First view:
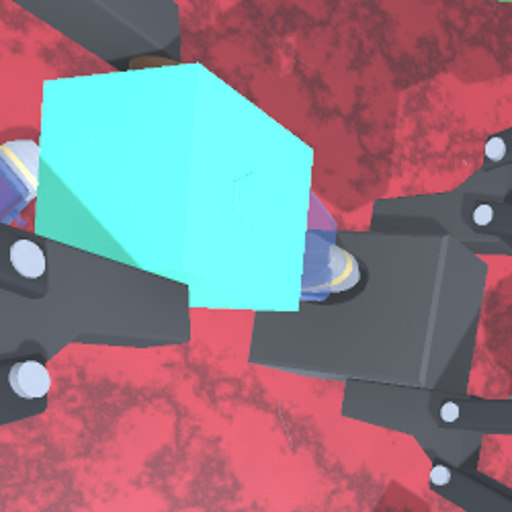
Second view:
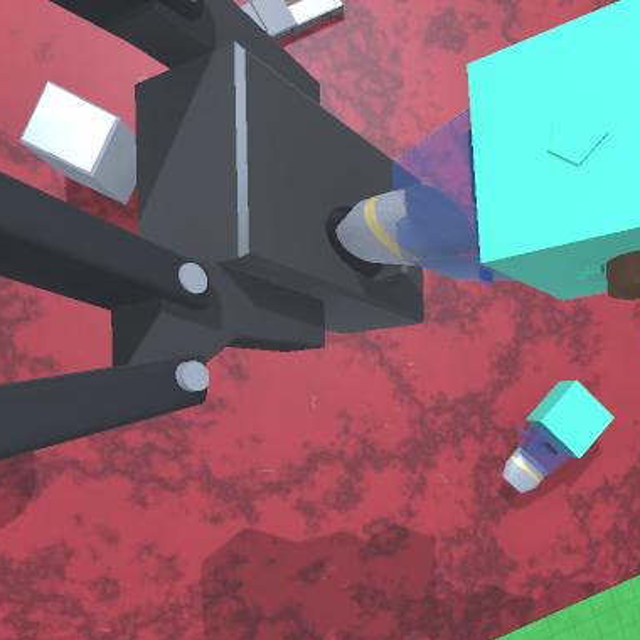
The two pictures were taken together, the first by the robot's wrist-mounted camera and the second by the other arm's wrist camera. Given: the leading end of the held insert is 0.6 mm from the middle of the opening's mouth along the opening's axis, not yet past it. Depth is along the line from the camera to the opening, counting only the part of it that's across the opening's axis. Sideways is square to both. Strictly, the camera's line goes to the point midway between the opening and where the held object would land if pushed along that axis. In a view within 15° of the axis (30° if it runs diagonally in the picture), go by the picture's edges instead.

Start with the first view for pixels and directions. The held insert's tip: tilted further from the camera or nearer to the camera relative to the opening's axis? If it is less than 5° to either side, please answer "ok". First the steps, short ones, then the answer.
Tip at [331, 276]
50 mm back along its center line: [192, 210]
If it were straight, that would be at [181, 203]
The difference has a component of 12.2 px nearer to the camera
At about 4.0 px/mm, that's 12.2 / 4.0 = 3.0 mm
Its back end leans asin(3.0 / 50) = 3° that way, so its tip points further from the camera
Answer: ok
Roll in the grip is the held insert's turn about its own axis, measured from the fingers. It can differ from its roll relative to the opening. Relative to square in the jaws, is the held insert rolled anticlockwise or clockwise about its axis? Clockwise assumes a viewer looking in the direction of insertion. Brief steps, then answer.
Across its tip, its midline runs from [330, 291] to [333, 261]
Square in the fingers, that would run from [332, 291] to [331, 261]
So it's rolled about 9° clockwise
Answer: Clockwise
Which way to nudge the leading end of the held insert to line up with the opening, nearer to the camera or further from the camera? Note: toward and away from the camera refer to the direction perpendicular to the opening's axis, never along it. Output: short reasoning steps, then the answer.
The first view: tip at [331, 276], opening at [323, 276]
The second view: tip at [364, 242], opening at [370, 248]
Let g be the gap along the axis, d the offset away from the first view's camera, and s the offset downward in the first view
s ≈ -0.7 mm
In the first view it looks -1.8 mm out along the axis: 0.61 g + 0.79 d = -1.8
In the second view it looks -1.3 mm across the axis (down is positive): 0.67 d - 0.75 s = -1.3
Solving: g = 0.6 mm, d = -2.7 mm
Answer: Further
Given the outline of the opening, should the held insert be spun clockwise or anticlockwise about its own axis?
Clockwise
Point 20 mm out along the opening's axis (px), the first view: [273, 252]
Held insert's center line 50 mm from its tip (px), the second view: [590, 180]
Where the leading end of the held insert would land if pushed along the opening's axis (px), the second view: [361, 243]
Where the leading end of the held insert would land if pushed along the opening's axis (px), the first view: [333, 277]
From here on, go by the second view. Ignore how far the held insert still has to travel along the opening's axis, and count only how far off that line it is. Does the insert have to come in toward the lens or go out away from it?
out
